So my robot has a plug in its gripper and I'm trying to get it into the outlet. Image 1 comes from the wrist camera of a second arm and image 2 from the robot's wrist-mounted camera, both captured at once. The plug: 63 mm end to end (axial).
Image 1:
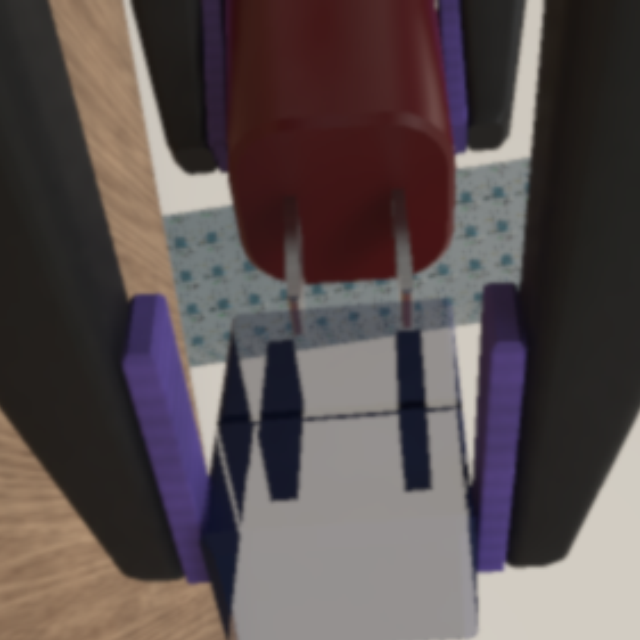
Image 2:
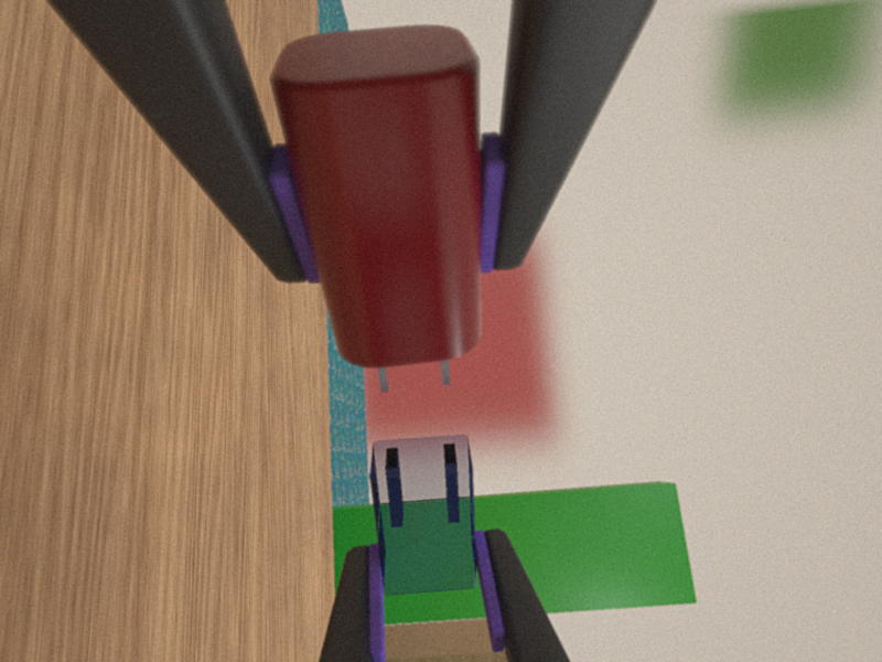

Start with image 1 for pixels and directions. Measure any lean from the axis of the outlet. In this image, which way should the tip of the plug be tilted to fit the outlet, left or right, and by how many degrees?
Left, 3.6 degrees
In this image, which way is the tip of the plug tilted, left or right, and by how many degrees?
Right, 3.6 degrees
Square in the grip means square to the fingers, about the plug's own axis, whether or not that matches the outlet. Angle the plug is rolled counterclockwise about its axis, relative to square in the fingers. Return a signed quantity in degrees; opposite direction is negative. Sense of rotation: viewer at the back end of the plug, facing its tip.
+2.6
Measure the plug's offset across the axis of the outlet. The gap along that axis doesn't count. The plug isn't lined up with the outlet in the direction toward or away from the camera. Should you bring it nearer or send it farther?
Nearer
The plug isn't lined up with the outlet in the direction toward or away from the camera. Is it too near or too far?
Too far
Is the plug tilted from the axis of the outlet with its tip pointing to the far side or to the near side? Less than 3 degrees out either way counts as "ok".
Far side
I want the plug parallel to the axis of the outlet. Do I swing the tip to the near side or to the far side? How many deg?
Near side, 18.3 degrees
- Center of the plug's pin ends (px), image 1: (352, 315)
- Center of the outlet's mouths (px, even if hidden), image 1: (348, 367)
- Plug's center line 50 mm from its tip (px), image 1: (332, 20)
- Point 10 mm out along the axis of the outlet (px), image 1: (349, 316)
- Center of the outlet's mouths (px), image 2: (420, 455)
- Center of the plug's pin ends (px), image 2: (415, 378)
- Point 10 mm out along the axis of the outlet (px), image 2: (417, 416)
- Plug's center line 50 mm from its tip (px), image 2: (386, 148)
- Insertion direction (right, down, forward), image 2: [0.05, 0.92, 0.39]
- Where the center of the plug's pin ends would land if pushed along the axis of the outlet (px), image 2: (420, 445)
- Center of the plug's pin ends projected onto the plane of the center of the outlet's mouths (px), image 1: (351, 399)
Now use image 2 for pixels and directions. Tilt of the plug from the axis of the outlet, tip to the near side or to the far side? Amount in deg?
Far side, 18.5 degrees
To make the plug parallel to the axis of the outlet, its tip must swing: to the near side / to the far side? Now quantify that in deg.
Near side, 18.5 degrees
